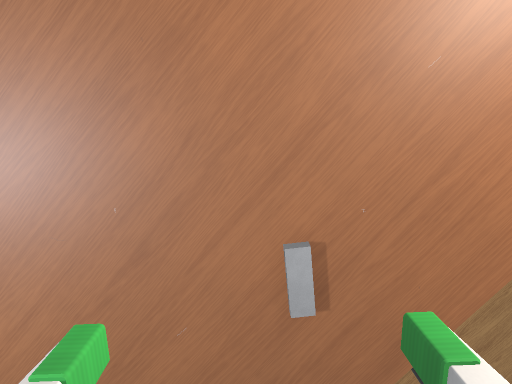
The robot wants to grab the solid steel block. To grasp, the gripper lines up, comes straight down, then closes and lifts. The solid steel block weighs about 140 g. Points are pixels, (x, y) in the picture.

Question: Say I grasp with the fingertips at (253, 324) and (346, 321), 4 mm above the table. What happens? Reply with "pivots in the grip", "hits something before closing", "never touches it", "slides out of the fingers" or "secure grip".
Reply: never touches it
